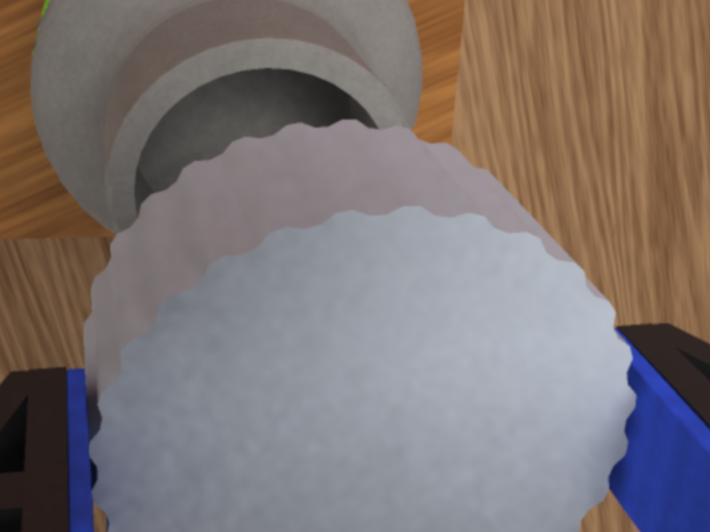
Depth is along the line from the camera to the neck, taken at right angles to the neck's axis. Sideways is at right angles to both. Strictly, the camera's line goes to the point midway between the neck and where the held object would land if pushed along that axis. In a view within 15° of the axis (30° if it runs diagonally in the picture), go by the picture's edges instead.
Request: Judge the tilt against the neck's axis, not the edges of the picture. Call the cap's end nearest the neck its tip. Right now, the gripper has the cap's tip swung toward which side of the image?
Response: Left
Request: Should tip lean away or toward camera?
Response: away
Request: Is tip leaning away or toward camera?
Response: toward
